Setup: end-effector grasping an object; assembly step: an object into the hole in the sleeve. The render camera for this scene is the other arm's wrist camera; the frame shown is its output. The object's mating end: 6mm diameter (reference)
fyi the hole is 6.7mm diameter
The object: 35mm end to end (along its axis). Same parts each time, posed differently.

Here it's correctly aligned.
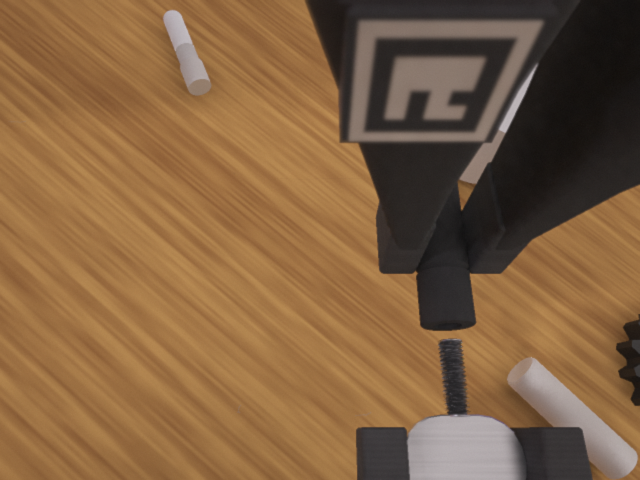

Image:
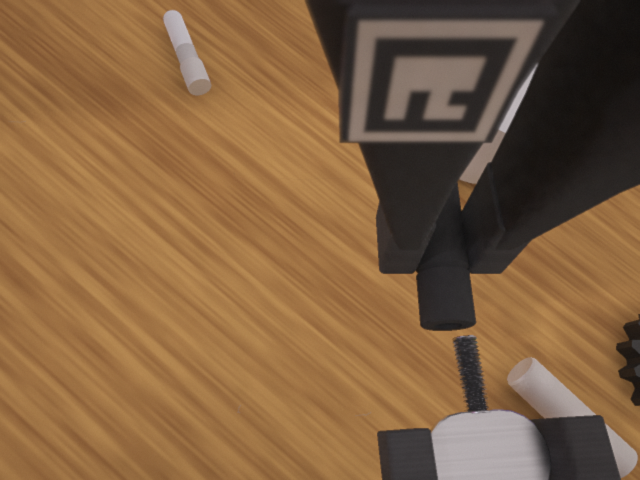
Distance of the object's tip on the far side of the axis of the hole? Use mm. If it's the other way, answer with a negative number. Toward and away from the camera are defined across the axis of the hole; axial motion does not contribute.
+1.1
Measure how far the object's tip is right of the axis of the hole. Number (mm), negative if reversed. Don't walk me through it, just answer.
+3.4
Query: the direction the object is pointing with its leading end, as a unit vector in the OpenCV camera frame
[-0.07, -0.92, 0.38]
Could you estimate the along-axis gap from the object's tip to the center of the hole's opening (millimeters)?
2.8

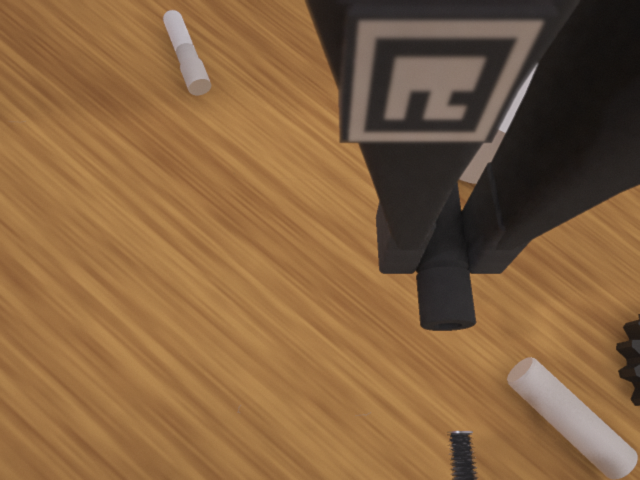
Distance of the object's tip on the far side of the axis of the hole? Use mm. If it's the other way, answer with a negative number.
0.0
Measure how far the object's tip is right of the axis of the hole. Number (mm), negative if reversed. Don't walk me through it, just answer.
0.0
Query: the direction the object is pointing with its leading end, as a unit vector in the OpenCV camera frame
[0.00, -0.92, 0.39]
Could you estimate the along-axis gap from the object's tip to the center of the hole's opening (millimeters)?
23.5

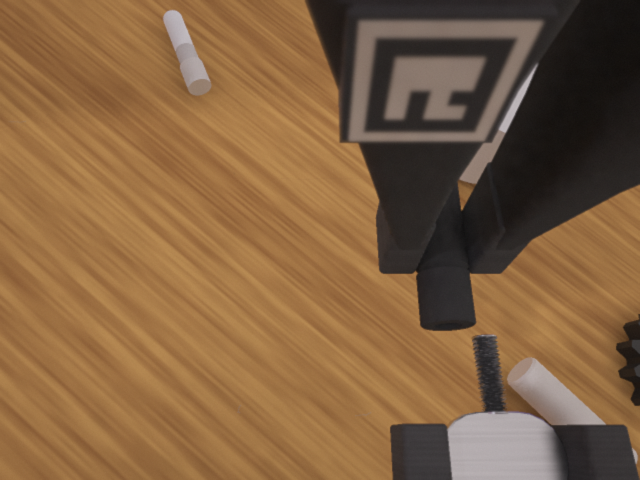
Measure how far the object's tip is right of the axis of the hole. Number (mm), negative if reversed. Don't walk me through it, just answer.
+7.8
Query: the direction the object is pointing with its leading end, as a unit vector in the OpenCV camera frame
[-0.01, -0.92, 0.39]
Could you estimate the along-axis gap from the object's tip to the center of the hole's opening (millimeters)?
3.0

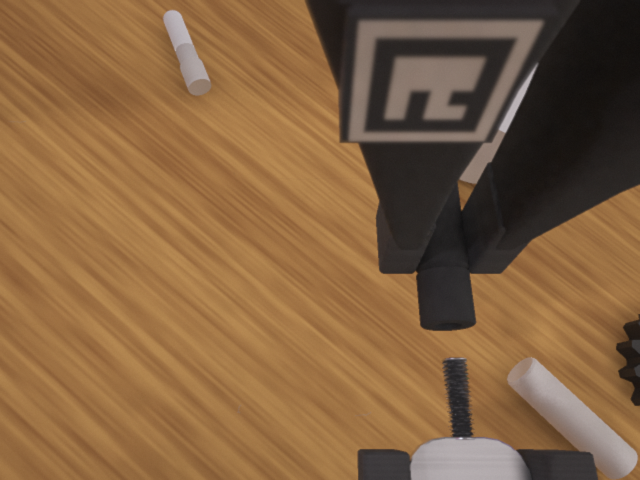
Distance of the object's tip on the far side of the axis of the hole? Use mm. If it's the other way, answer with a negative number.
-1.8
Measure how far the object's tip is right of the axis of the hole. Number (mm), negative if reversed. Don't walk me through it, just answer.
+0.5
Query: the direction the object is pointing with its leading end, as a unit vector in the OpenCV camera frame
[0.00, -0.92, 0.39]
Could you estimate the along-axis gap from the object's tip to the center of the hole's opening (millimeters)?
8.1

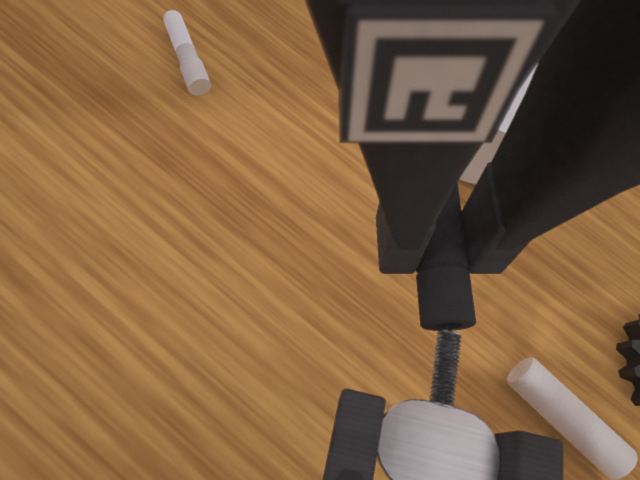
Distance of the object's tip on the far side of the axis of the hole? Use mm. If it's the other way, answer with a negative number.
-0.3
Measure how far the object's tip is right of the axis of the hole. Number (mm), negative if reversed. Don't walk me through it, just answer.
+0.1
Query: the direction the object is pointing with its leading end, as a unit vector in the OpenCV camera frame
[0.23, -0.88, 0.42]
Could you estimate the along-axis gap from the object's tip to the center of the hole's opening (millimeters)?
2.0

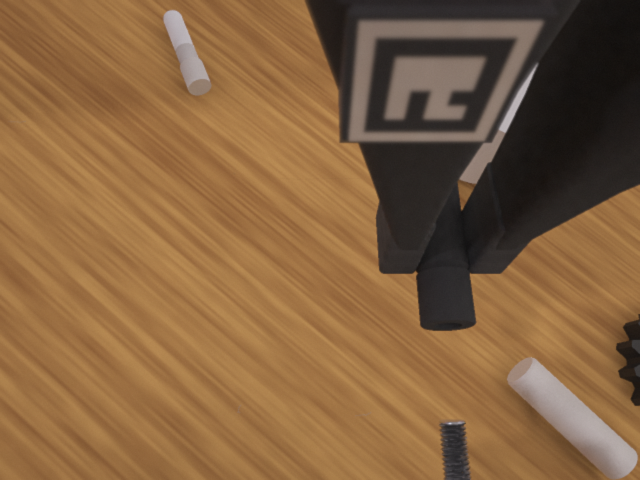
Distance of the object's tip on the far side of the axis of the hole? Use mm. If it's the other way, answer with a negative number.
-3.6
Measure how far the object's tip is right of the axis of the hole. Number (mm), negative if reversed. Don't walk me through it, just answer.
-1.4
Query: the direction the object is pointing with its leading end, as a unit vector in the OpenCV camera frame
[-0.02, -0.96, 0.28]
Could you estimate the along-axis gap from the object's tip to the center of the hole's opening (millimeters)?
21.5

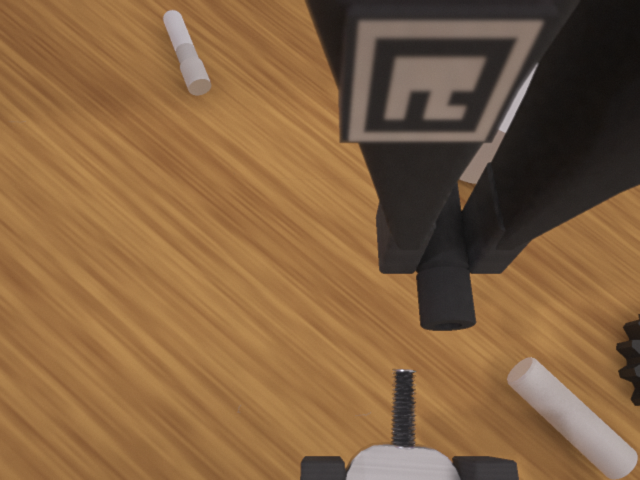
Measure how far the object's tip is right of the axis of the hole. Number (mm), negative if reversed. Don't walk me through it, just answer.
-11.2
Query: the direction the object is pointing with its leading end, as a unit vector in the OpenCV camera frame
[0.06, -0.97, 0.25]
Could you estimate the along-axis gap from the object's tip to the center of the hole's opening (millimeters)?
10.0
